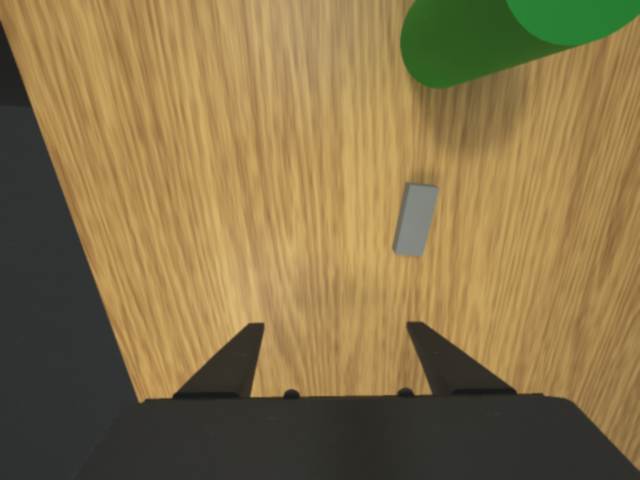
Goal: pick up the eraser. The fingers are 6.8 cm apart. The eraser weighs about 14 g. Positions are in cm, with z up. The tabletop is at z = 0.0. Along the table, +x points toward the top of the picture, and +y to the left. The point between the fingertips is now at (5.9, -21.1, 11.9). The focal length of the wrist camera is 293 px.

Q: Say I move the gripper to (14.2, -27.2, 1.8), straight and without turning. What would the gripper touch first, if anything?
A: Nothing

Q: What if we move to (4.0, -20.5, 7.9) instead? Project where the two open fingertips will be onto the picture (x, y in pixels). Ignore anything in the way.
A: (267, 312) and (375, 311)

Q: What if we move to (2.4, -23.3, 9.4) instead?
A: (312, 349) and (425, 348)

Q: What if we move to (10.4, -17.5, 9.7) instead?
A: (191, 223) and (330, 223)

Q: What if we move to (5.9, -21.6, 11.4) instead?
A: (275, 320) and (413, 318)
